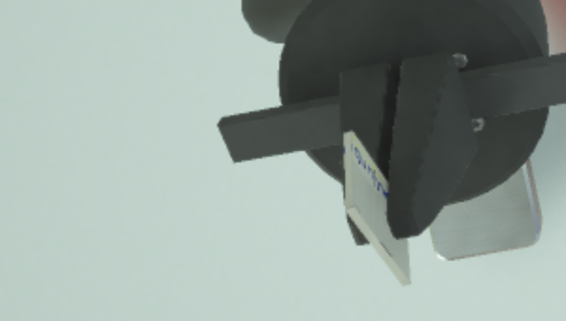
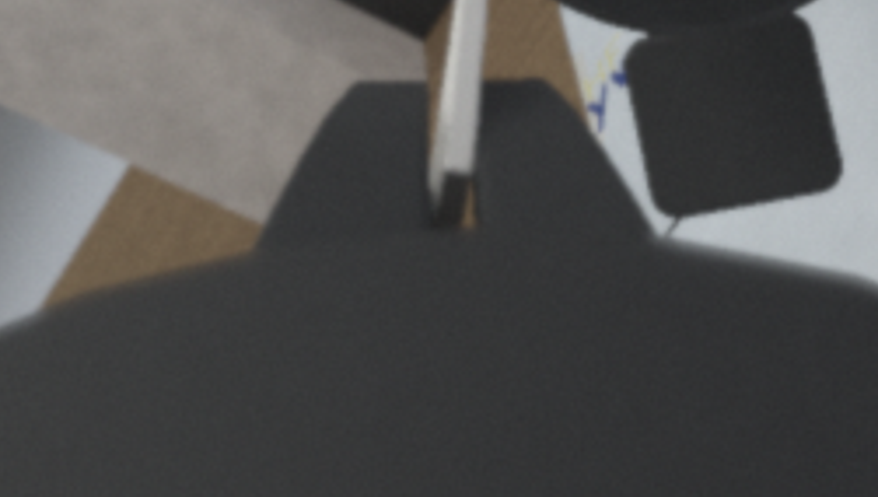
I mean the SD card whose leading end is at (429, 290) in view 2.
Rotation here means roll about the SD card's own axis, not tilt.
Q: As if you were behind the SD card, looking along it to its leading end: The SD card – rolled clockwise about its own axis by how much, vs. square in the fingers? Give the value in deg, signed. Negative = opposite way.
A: 6
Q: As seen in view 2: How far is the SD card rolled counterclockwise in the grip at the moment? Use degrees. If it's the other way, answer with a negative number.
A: -6
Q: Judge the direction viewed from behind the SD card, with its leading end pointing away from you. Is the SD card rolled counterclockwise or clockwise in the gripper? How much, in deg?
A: 6 degrees clockwise
